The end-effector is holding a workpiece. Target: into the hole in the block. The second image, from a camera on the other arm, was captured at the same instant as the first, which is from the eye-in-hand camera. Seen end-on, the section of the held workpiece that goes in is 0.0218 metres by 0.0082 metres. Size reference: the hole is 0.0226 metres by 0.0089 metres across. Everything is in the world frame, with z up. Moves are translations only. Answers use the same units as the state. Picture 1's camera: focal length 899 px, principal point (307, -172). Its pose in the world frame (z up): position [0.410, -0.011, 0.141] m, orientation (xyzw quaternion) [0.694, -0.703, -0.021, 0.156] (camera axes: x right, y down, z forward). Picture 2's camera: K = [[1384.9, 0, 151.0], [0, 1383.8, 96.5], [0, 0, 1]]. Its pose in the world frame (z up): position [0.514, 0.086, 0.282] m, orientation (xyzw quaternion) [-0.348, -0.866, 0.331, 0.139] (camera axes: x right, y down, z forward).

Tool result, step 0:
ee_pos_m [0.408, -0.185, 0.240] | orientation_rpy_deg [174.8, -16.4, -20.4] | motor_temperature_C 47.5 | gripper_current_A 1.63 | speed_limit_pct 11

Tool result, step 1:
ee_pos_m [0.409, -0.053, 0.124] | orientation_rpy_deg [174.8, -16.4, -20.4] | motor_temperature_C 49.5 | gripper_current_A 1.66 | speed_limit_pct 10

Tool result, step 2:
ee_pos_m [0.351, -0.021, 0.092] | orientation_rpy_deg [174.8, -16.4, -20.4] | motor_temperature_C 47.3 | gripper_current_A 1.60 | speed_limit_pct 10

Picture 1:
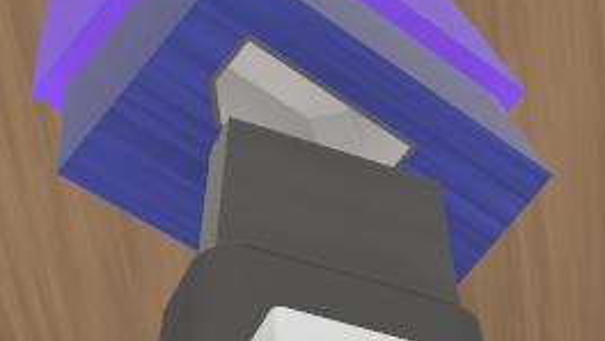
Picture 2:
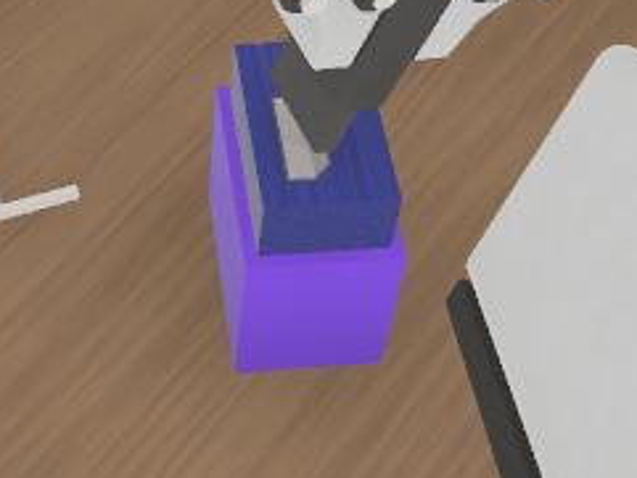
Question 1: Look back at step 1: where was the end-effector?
[0.409, -0.053, 0.124]
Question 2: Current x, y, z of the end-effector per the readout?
[0.351, -0.021, 0.092]
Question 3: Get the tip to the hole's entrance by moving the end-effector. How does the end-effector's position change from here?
[0.000, 0.000, -0.008]
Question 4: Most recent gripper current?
1.60 A
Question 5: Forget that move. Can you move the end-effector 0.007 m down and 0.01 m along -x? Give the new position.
[0.341, -0.021, 0.085]
